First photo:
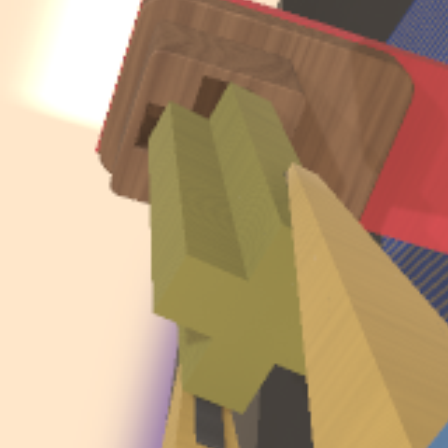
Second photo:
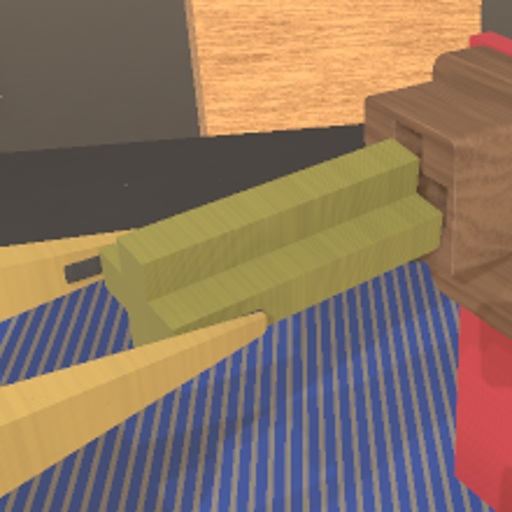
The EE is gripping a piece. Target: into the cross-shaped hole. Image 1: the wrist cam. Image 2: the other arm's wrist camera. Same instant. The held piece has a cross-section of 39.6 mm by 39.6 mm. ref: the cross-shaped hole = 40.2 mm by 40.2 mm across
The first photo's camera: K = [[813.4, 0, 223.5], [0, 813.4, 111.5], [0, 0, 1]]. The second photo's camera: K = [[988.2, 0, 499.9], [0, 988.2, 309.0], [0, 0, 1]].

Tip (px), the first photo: x=218, y=148
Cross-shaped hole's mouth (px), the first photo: x=206, y=145
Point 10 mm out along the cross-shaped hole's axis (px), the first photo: x=207, y=158
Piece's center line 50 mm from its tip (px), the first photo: x=237, y=224
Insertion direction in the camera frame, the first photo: [-0.03, -0.34, 0.94]
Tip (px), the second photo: x=401, y=199
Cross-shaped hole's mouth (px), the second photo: x=407, y=186
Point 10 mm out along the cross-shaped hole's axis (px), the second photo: x=382, y=194
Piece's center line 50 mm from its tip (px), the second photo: x=269, y=253
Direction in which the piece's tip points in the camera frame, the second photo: [0.72, -0.38, 0.57]
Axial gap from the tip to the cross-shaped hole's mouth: 3.4 mm
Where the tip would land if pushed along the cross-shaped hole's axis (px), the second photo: x=409, y=197
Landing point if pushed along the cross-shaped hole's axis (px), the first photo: x=217, y=144
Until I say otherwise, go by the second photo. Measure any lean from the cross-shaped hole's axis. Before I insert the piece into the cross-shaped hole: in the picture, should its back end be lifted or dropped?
Lifted
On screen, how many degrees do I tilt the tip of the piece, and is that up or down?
3.8°, down
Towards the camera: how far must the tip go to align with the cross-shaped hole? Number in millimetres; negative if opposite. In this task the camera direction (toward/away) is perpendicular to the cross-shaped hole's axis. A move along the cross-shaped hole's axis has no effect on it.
0.4
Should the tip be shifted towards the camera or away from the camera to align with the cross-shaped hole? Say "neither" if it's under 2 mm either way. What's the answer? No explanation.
neither
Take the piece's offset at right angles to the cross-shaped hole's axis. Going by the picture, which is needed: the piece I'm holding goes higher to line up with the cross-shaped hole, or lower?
higher
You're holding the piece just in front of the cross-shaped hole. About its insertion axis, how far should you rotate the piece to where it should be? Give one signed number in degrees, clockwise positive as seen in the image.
-10.2°
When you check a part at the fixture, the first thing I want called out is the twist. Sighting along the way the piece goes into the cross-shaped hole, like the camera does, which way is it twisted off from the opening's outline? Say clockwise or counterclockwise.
clockwise
